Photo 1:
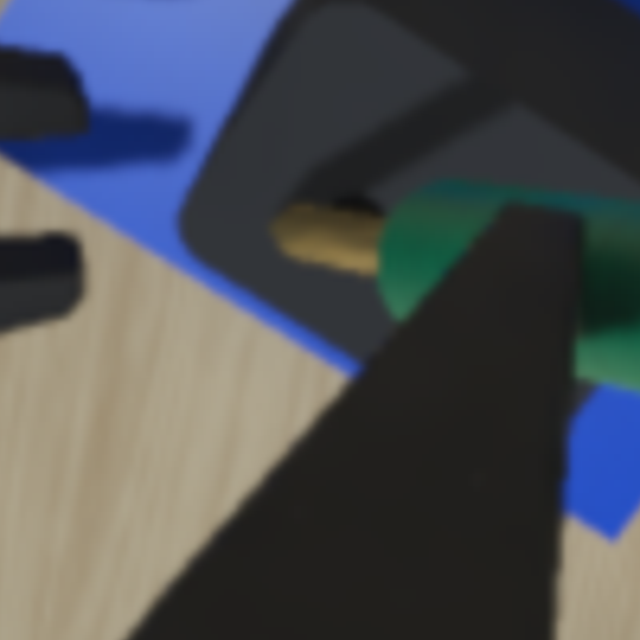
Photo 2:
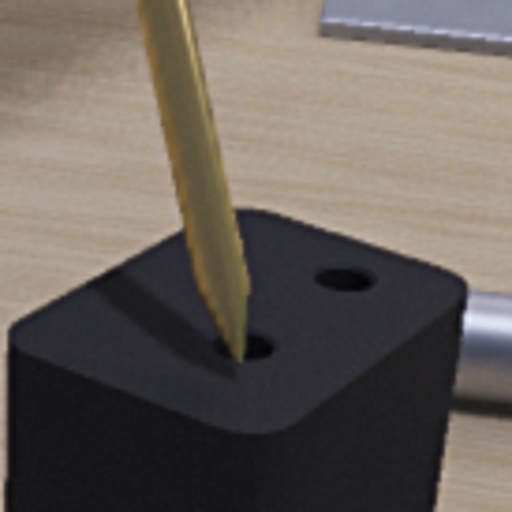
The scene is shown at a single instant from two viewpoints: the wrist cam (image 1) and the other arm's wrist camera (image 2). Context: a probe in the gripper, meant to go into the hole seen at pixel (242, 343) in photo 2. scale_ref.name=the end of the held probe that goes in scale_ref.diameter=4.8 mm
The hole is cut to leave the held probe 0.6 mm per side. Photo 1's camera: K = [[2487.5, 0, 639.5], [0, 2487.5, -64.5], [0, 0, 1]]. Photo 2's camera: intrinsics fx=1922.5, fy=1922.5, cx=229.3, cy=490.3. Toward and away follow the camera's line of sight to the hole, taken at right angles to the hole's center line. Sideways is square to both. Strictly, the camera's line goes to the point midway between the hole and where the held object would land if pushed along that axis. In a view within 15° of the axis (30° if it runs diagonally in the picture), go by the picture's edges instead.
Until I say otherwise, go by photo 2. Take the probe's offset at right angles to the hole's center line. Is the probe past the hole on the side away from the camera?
No
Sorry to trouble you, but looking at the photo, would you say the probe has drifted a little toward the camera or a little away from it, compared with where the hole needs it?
toward
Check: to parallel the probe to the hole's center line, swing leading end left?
Yes
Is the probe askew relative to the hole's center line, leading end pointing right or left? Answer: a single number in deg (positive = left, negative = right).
-17
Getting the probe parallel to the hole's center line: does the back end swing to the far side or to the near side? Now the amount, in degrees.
Near side, 29 degrees
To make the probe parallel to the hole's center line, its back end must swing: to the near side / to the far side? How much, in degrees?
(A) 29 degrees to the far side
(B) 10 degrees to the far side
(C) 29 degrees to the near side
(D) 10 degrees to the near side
C
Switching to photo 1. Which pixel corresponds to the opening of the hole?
(354, 226)
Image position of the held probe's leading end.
(272, 225)
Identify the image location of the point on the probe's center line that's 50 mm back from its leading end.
(501, 269)
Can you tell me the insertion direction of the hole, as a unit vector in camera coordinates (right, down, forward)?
[0.01, -0.25, 0.97]
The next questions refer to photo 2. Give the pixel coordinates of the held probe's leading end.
(239, 363)
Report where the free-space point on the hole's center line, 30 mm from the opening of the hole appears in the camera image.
(269, 37)
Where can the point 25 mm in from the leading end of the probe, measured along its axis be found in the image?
(181, 93)
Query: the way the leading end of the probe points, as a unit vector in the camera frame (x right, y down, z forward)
[0.21, 0.98, 0.04]
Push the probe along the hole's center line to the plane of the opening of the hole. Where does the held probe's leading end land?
(237, 380)
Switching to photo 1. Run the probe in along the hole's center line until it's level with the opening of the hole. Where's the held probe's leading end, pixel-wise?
(275, 218)
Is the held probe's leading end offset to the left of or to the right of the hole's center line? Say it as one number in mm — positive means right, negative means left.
-7.3
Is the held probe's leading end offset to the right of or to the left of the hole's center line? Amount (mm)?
Left, 7.3 mm
